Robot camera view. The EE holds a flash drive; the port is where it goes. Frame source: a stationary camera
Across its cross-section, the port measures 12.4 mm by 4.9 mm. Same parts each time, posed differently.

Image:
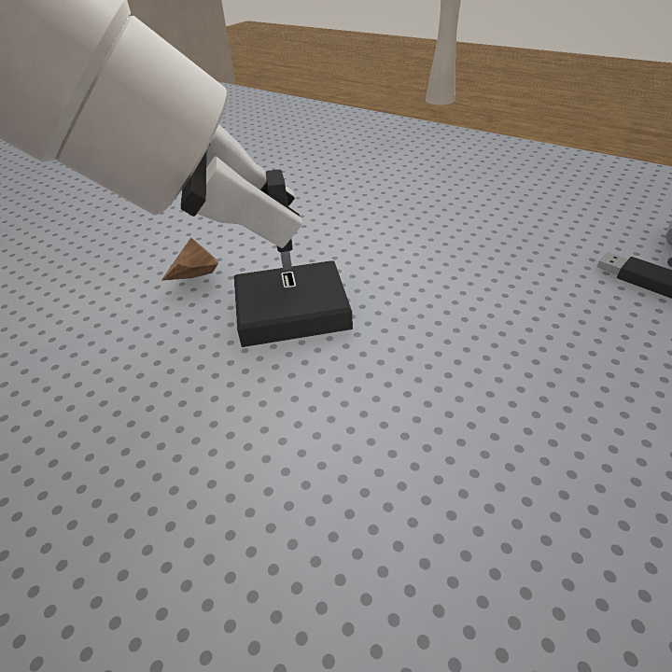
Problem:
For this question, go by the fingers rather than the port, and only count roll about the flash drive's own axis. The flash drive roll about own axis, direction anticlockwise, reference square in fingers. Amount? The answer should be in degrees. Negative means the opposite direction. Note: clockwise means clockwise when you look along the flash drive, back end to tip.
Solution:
0

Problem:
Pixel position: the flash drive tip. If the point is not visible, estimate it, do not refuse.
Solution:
(286, 263)

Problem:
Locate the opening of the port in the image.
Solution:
(288, 279)

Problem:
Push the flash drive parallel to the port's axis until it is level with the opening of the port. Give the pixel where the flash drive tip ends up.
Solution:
(288, 279)

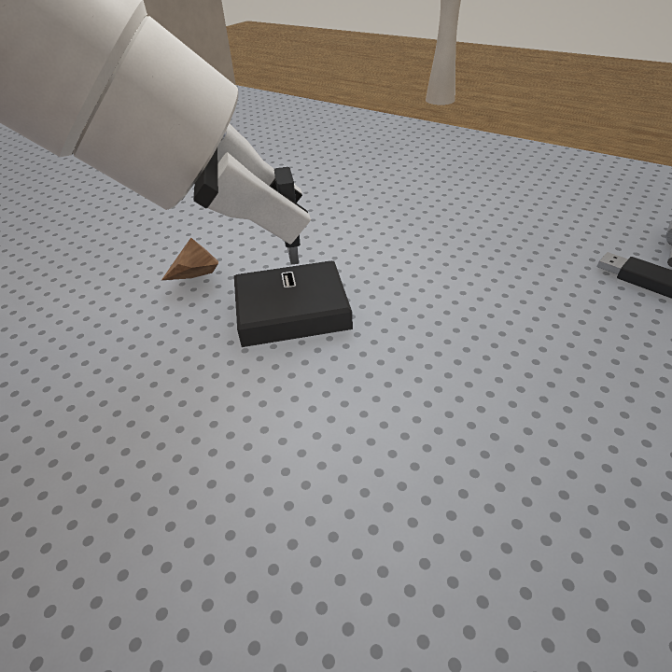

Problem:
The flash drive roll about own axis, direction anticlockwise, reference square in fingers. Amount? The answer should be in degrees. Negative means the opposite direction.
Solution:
0

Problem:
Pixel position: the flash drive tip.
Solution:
(293, 257)

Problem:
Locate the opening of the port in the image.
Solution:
(288, 279)

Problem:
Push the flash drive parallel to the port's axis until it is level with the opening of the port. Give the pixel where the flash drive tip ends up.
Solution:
(295, 271)

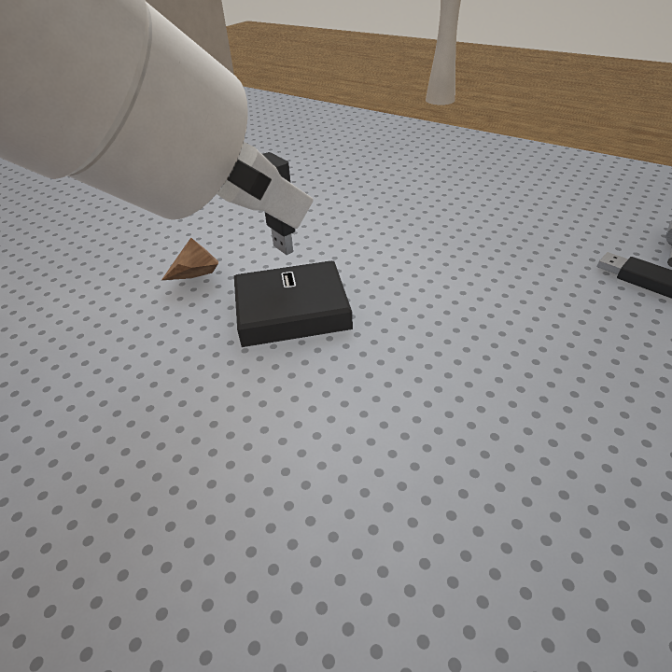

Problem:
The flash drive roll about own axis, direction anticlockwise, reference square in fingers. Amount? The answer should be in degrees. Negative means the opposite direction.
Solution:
0

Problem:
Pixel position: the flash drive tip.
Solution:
(283, 249)

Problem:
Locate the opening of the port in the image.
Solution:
(288, 279)

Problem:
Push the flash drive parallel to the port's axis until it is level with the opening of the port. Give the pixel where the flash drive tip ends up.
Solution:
(287, 277)

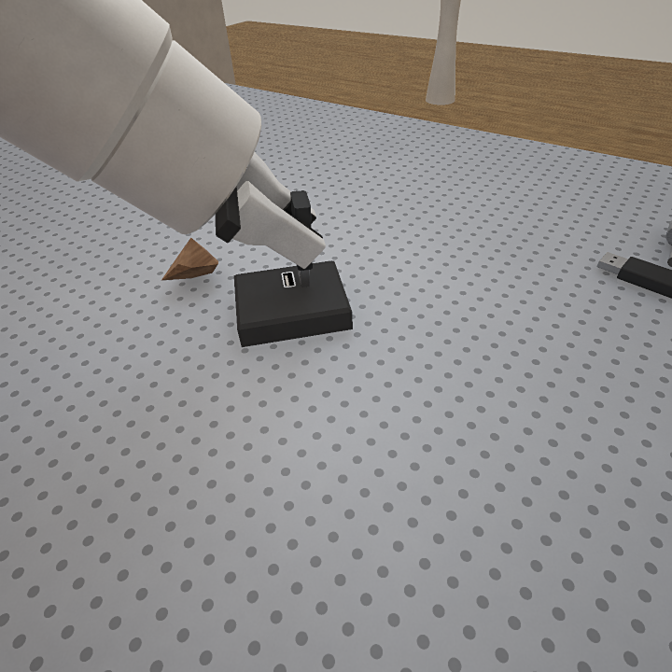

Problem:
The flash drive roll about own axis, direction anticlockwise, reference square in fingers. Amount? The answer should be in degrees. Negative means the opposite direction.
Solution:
0

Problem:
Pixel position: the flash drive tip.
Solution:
(303, 280)

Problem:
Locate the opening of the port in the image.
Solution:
(288, 279)

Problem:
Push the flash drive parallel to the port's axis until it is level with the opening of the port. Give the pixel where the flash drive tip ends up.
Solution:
(304, 281)

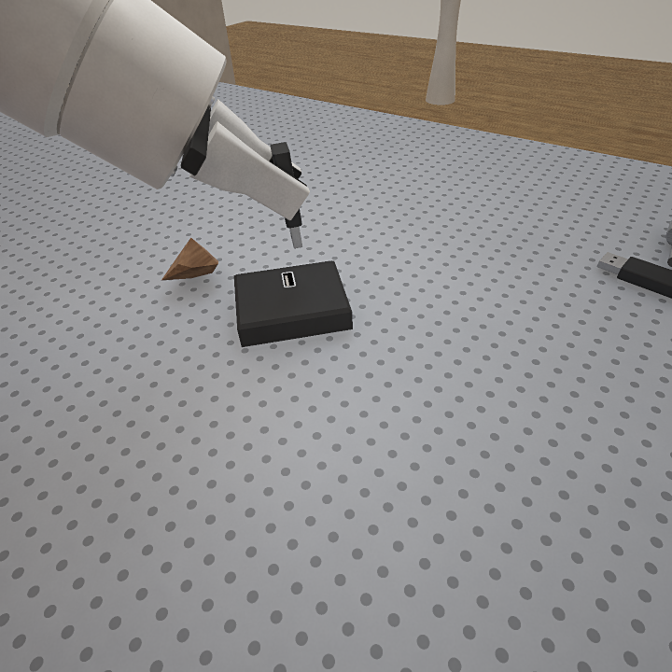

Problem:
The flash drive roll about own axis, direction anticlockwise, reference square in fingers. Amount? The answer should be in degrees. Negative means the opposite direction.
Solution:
0

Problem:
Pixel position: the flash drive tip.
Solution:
(297, 242)

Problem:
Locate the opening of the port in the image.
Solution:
(288, 279)

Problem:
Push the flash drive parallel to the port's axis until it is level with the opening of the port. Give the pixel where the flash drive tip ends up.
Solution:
(300, 277)

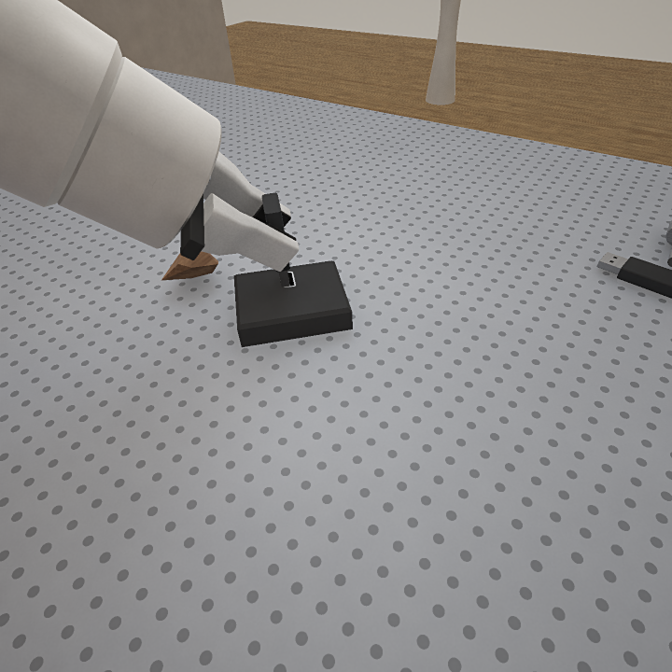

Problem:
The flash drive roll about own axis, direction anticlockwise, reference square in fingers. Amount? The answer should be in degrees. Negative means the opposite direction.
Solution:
0

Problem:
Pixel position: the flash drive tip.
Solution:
(284, 279)

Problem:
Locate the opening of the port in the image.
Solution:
(288, 279)

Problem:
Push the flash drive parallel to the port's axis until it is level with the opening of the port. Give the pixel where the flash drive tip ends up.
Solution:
(284, 280)

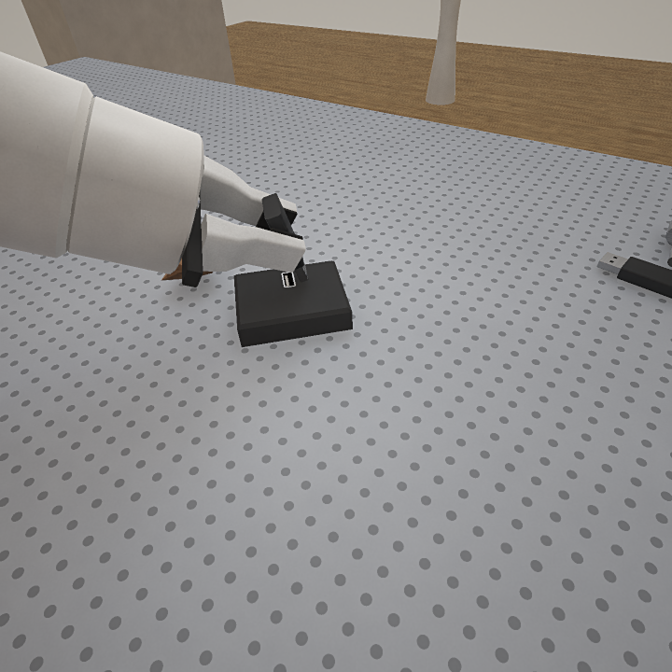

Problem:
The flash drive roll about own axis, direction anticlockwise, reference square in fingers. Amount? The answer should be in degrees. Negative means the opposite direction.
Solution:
0

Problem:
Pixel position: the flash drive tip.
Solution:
(302, 273)

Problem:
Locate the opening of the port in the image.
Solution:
(288, 279)

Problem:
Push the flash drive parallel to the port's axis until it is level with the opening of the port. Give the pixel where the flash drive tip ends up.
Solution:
(303, 278)

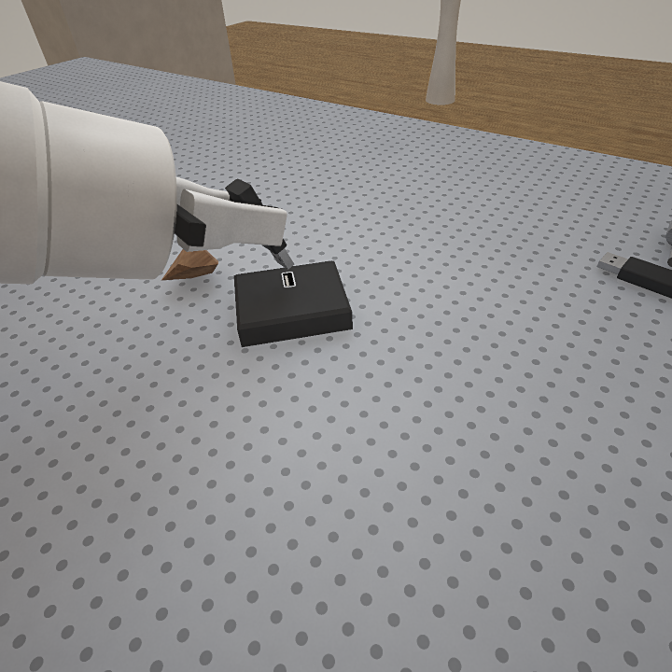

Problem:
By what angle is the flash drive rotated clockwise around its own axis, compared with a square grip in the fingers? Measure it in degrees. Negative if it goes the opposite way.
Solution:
0

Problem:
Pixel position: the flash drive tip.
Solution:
(285, 263)

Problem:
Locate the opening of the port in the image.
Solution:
(288, 279)

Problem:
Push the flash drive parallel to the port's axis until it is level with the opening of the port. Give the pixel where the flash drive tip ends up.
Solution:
(288, 283)
